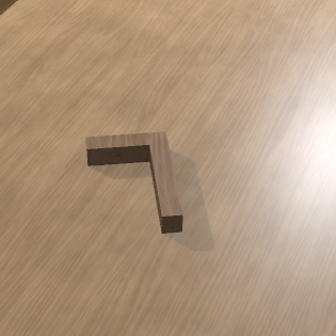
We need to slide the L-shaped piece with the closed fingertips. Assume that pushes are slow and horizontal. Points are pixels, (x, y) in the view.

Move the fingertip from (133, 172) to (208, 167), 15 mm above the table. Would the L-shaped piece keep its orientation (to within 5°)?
No
